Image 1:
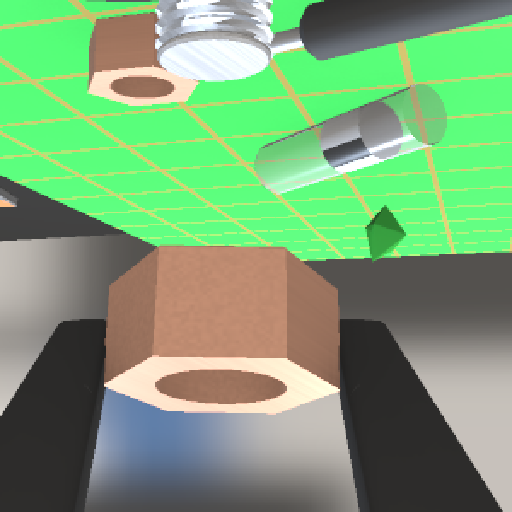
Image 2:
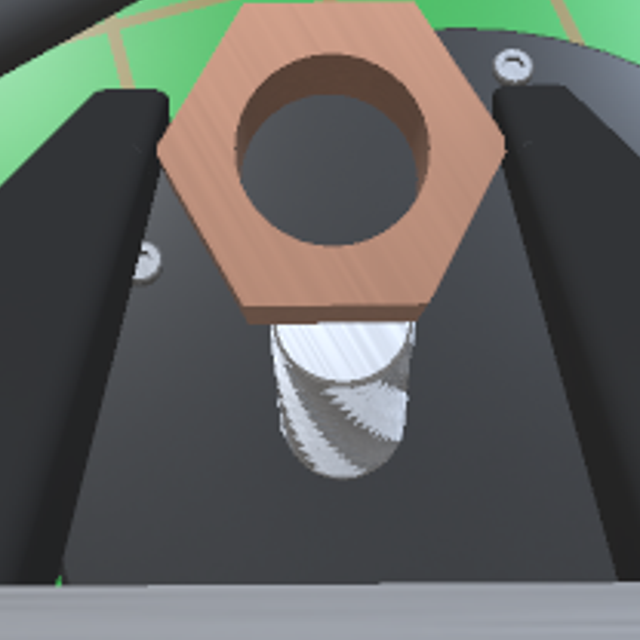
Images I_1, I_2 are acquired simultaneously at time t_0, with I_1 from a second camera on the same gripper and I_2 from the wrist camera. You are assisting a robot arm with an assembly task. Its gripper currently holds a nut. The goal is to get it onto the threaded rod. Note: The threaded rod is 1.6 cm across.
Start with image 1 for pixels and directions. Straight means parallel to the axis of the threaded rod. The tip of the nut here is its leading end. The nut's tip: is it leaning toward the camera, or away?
away
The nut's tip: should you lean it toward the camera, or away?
toward
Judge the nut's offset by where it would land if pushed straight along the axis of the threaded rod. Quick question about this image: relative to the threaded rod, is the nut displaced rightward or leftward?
It's displaced rightward.
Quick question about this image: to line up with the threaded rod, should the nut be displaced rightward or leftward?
It should be displaced leftward.
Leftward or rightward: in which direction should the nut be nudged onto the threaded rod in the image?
Leftward
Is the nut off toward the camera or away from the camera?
away from the camera
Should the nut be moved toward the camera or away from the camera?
toward the camera
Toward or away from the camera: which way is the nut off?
Away from the camera
